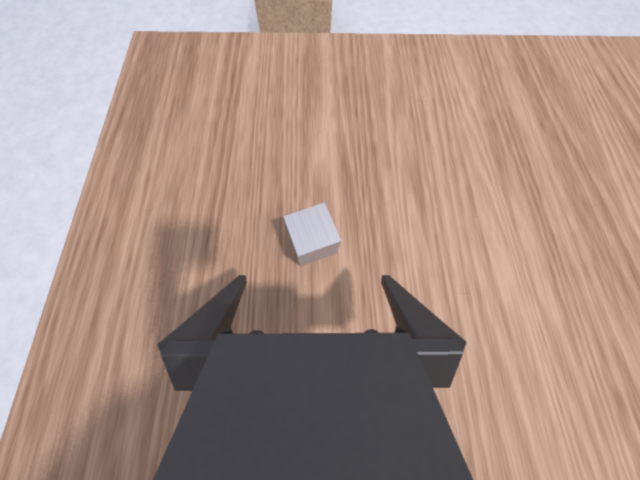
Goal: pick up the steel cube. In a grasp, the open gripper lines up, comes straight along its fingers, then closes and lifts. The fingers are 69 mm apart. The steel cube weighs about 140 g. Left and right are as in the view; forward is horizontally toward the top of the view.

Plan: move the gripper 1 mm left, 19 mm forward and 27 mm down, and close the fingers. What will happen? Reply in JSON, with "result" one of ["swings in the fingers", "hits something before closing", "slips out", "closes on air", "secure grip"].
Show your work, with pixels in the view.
Open fingertips: (258, 257) and (366, 257)
Their height above the table: 7 mm
Way in: clear.
The fingers overlap it by 9 mm from their tips.
They meet a corner or a slope.
That's too steep for friction to hold.
Answer: {"result": "slips out"}

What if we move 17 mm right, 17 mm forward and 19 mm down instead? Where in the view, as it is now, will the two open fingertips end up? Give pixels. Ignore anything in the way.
(285, 255) and (399, 255)

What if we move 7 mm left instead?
(232, 278) and (367, 278)

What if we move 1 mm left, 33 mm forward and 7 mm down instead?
(252, 224) and (371, 224)

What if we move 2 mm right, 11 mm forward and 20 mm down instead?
(260, 266) and (374, 266)

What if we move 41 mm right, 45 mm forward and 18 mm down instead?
(325, 213) and (431, 214)
